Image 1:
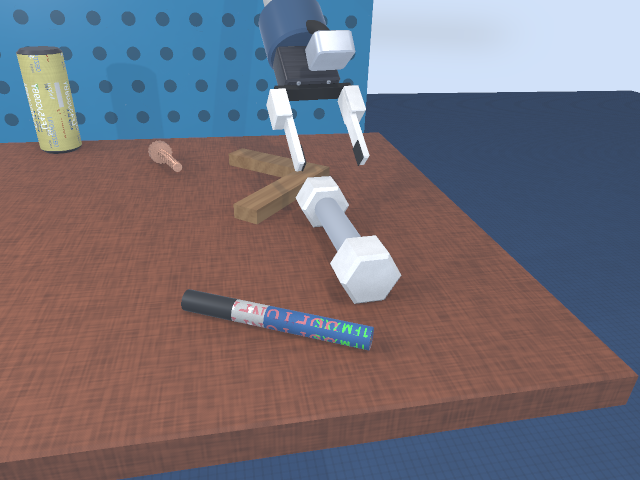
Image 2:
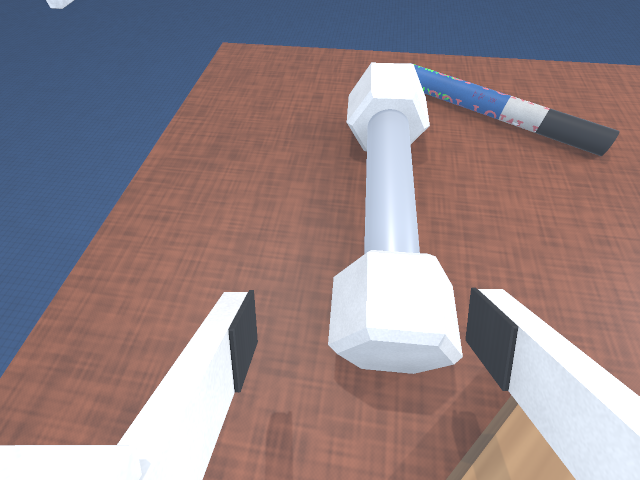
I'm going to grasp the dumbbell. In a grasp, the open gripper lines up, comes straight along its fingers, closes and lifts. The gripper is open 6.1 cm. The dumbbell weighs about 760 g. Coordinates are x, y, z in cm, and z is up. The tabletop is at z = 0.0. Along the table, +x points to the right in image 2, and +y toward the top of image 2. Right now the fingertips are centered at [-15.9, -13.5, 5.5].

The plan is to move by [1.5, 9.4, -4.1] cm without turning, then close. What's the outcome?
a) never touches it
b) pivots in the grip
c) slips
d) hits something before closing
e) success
e
